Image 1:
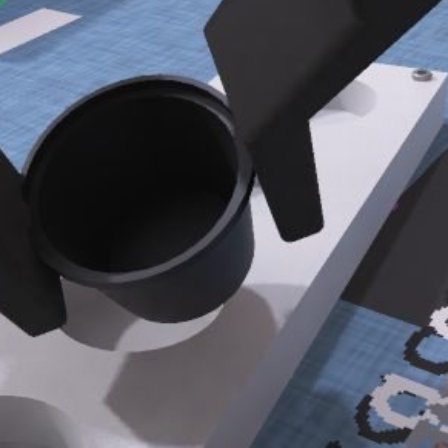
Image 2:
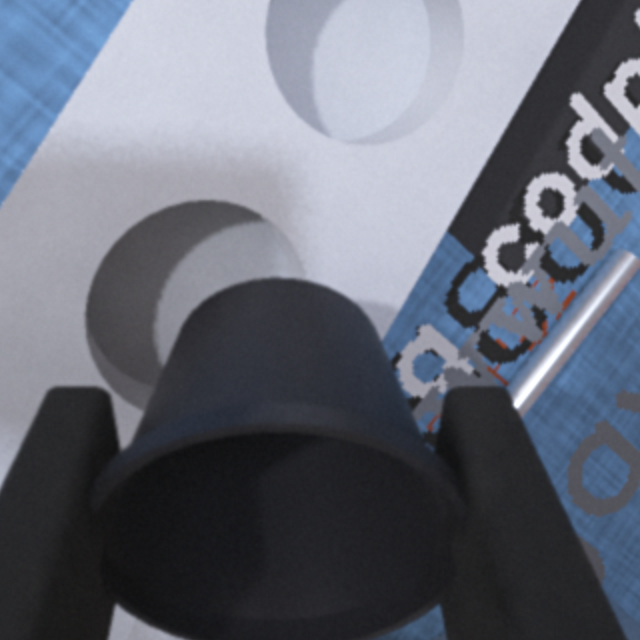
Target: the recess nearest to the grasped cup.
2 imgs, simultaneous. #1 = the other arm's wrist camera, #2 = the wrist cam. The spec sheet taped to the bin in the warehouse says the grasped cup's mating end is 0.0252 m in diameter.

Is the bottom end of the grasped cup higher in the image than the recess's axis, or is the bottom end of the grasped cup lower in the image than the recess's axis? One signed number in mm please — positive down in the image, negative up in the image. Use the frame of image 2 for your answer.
3

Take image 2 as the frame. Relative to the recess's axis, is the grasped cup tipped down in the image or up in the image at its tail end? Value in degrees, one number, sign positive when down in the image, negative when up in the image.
23

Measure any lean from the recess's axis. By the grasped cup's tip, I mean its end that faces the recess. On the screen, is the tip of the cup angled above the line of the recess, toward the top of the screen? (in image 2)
Yes
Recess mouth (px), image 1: [137, 295]
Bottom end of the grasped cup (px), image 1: [179, 253]
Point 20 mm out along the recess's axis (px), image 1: [127, 194]
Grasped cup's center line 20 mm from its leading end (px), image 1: [139, 186]
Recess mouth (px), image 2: [202, 311]
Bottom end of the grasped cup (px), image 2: [278, 358]
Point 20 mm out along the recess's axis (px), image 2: [238, 373]
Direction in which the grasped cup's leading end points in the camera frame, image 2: [0.00, -0.49, 0.87]
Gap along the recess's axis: 10 mm
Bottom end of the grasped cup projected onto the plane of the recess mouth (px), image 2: [256, 329]
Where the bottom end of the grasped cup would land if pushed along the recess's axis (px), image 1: [182, 302]

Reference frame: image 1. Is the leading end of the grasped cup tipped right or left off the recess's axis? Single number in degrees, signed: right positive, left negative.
15

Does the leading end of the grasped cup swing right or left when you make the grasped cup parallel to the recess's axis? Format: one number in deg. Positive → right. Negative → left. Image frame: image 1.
-15
